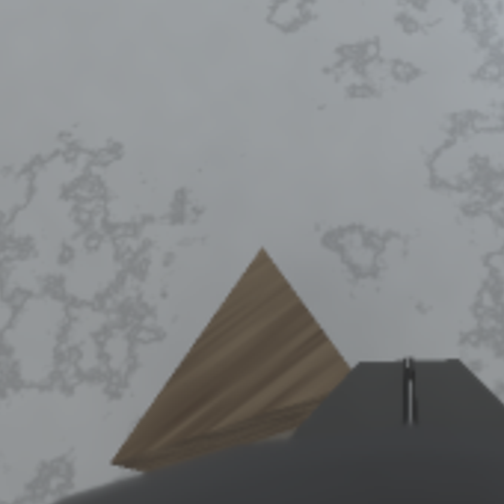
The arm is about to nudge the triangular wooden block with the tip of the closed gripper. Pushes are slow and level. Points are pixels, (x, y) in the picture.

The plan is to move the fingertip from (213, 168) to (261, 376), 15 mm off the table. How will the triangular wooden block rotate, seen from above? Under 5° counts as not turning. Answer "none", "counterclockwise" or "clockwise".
clockwise
